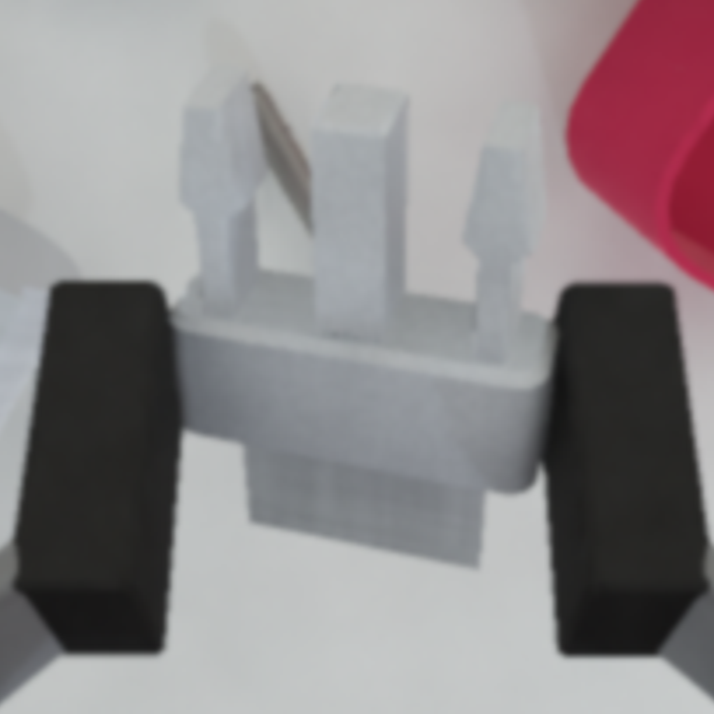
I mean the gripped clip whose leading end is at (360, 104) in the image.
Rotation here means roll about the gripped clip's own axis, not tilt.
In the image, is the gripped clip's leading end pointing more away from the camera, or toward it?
Toward
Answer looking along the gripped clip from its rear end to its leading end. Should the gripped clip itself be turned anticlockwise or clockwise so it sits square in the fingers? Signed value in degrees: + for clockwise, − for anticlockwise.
15
